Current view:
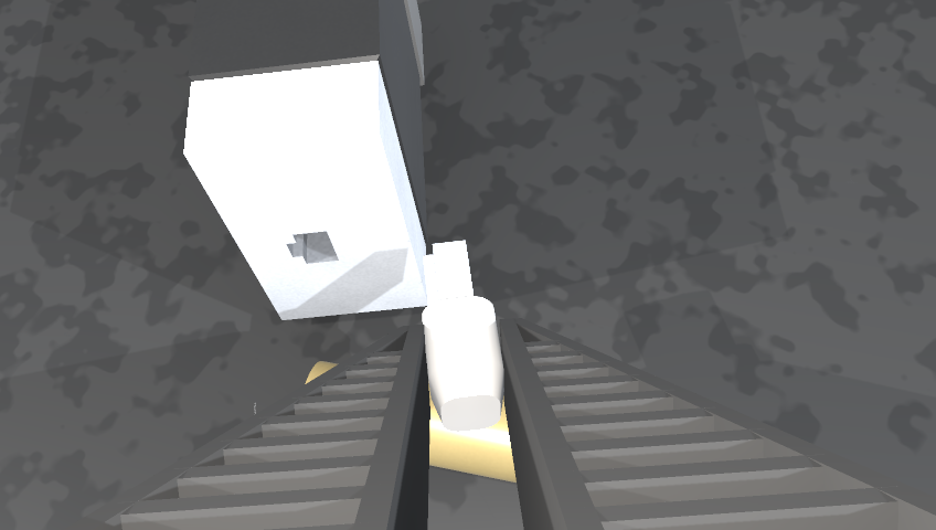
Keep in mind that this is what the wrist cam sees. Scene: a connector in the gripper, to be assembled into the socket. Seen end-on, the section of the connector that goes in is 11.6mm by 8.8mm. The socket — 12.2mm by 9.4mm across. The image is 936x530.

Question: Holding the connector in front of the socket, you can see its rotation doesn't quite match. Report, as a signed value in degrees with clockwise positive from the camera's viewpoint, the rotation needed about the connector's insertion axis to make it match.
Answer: -4 degrees

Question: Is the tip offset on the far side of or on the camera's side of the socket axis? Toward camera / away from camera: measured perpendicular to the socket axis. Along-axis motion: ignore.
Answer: Camera's side

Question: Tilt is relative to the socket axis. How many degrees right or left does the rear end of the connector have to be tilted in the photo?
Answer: 3° left.

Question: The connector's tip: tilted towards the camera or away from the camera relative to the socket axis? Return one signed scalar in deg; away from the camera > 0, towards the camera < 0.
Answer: 8

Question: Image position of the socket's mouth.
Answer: (316, 247)

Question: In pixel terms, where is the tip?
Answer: (450, 259)

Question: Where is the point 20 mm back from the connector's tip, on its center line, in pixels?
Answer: (461, 341)

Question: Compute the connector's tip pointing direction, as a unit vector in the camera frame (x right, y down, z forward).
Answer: [-0.12, -0.78, 0.61]

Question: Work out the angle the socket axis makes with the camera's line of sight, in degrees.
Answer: 59

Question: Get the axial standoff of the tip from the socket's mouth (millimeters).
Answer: 8.4

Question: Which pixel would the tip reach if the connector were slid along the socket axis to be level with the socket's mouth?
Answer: (448, 224)

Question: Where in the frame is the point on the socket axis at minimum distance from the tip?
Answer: (315, 282)

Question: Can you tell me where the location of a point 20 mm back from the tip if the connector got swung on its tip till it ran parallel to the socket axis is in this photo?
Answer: (455, 348)
